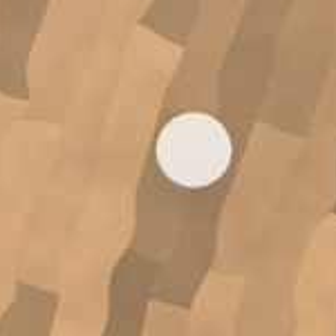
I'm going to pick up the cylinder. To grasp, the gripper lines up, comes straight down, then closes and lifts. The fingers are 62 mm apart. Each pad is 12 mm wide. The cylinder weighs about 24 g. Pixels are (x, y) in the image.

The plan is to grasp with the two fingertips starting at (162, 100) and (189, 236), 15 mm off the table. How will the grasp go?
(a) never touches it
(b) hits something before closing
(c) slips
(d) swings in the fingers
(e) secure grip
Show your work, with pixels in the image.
Way in: clear.
The fingers overlap it by 18 mm from their tips.
Width at the pads: 32 mm
Once gripped, the pads press on it head-on.
Weight: about 24 g
Center of mass: (191, 151), 8 mm horizontally from the middle of where it's gripped
The pads can hold that.
Answer: e
